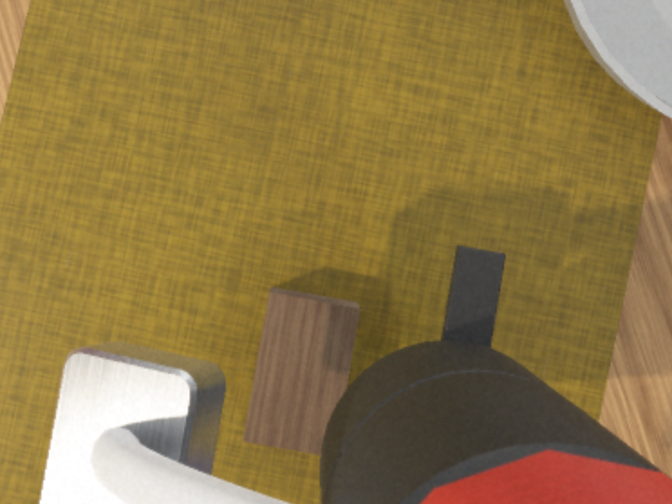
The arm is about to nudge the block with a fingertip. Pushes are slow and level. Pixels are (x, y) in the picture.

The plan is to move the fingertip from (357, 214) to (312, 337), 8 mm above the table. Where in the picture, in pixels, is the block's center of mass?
(301, 369)

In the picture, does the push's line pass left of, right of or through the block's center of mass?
Through it

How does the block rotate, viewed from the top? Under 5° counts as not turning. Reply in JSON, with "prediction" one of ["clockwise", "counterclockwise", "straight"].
{"prediction": "straight"}
